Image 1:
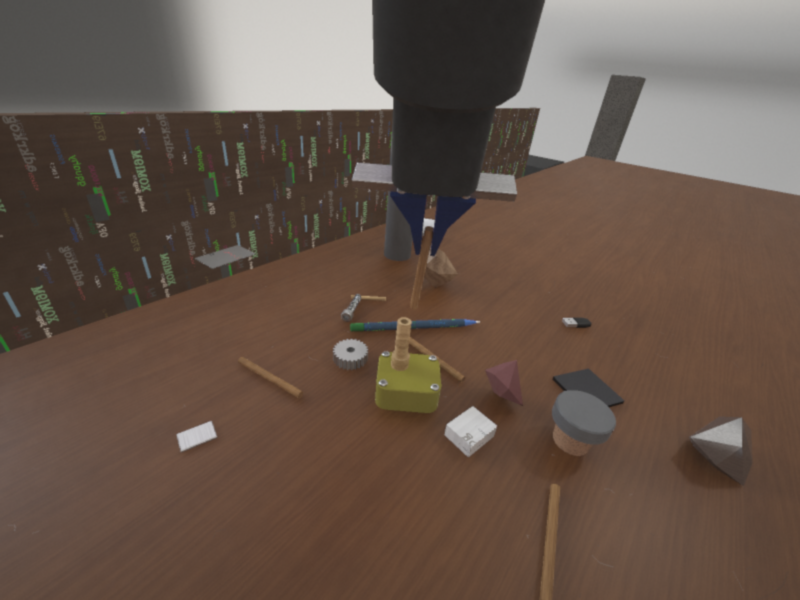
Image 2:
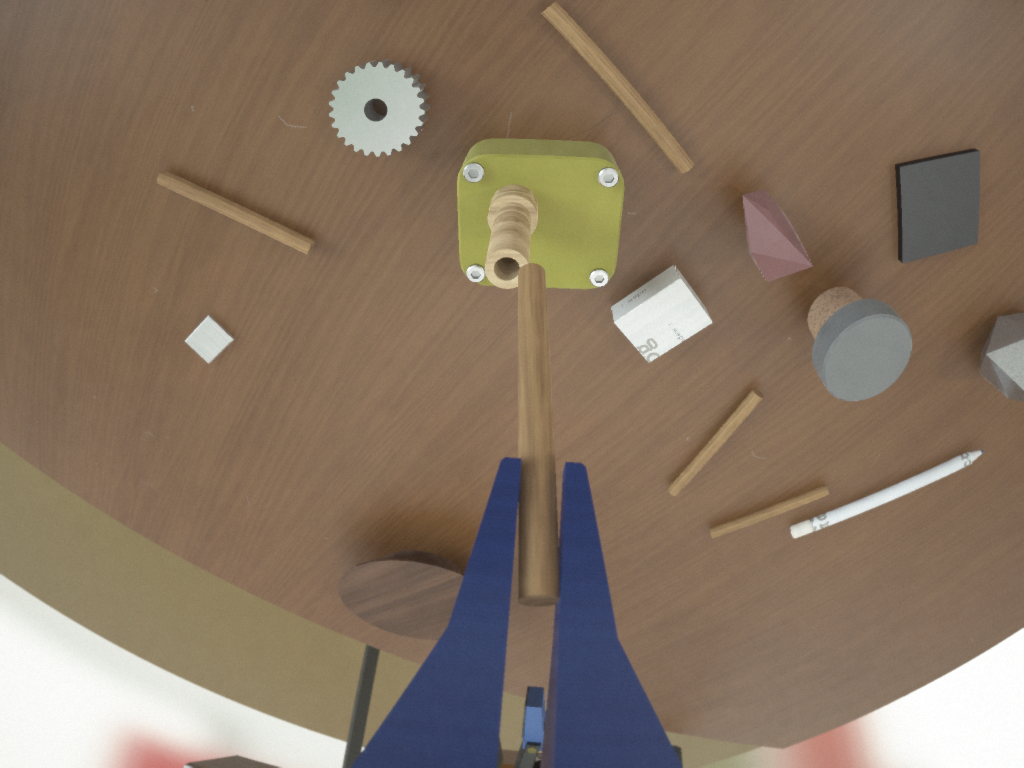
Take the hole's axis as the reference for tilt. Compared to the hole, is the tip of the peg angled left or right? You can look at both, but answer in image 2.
Left.
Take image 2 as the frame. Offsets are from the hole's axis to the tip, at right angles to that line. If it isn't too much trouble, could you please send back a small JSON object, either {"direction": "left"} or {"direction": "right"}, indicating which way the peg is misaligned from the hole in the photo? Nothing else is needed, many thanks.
{"direction": "right"}
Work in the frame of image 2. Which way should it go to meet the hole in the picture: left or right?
Left
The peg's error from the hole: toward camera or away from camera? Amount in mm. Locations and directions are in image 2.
Toward camera, 5.0 mm.
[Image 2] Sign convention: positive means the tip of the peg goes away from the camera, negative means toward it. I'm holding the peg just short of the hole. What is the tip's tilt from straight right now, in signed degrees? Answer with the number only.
-13
